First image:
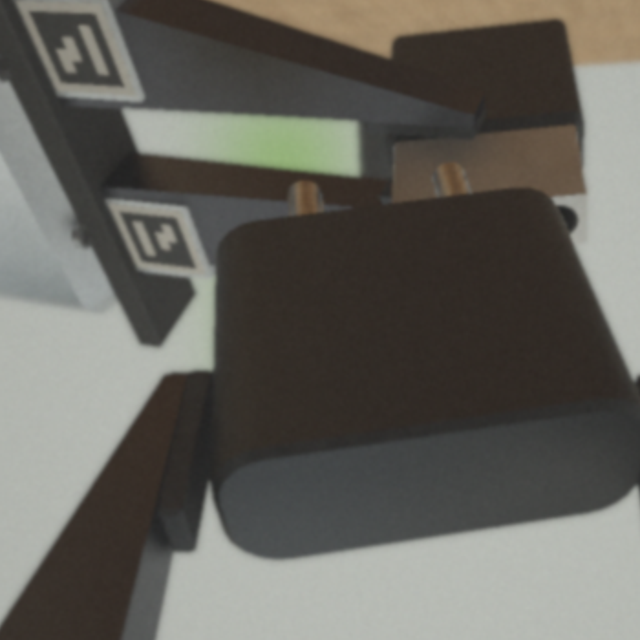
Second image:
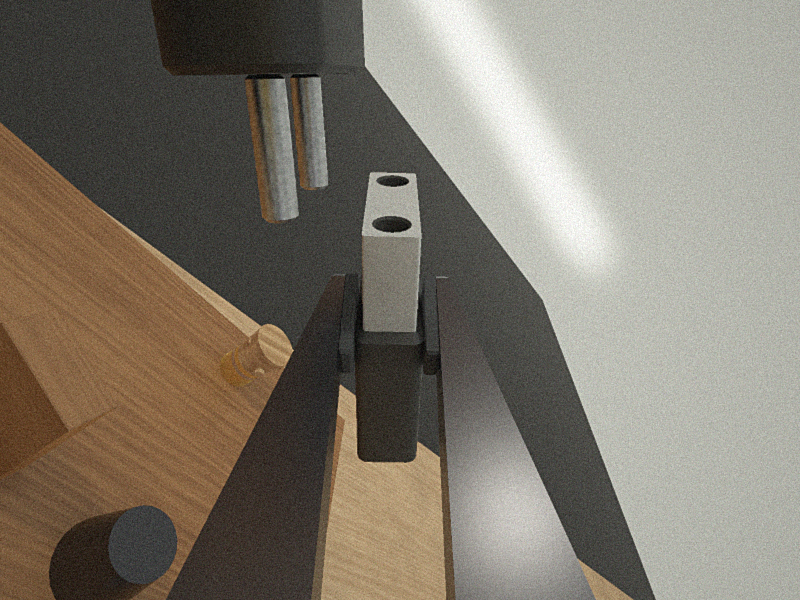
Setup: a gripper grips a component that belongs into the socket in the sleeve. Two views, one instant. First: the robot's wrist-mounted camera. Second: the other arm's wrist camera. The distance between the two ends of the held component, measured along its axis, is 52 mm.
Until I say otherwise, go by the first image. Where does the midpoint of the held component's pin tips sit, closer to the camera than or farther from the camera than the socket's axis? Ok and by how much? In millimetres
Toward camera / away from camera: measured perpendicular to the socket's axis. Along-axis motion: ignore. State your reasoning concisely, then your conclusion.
The first image: tip at (376, 184), socket at (490, 228)
The second image: tip at (299, 201), socket at (392, 200)
Let g be the gap along the axis, d the offset away from the first image's camera, and s the offset to the right in the first image
s ≈ -15.6 mm
In the first image it looks -6.7 mm out along the axis: 0.62 g + 0.78 d + 0.07 s = -6.7
In the second image it looks -0.5 mm out along the axis: 0.93 g - 0.04 d + 0.37 s = -0.5
Solving: g = 5.2 mm, d = -11.3 mm
Answer: 11.3 mm closer

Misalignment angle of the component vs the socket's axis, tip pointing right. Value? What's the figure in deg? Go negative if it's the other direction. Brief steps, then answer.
Tip at (376, 184)
50 mm back along its center line: (434, 471)
If it were straight, that would be at (355, 496)
The difference has a component of 80.1 px right
At about 10.56 px/mm, that's 80.1 / 10.56 = 7.6 mm
Its back end leans asin(7.6 / 50) = 9° that way, so its tip points left
Answer: -9

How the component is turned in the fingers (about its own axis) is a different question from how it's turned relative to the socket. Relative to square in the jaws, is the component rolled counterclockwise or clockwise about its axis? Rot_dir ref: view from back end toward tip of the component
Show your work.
Across its tip, its midline runs from (288, 195) to (463, 173)
Square in the fingers, that would run from (287, 190) to (463, 178)
So it's rolled about 4° counterclockwise
Answer: counterclockwise

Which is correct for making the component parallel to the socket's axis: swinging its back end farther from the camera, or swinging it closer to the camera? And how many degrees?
4° farther

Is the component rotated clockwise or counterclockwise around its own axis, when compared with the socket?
clockwise
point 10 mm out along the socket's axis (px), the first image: (493, 274)
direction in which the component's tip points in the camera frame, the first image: [-0.15, -0.70, 0.69]
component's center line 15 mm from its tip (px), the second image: (288, 85)
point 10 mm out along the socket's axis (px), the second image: (393, 140)
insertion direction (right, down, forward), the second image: [-0.03, 0.84, 0.55]
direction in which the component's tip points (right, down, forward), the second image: [0.02, 0.91, 0.41]
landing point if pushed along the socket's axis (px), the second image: (302, 235)
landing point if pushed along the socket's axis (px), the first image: (378, 161)
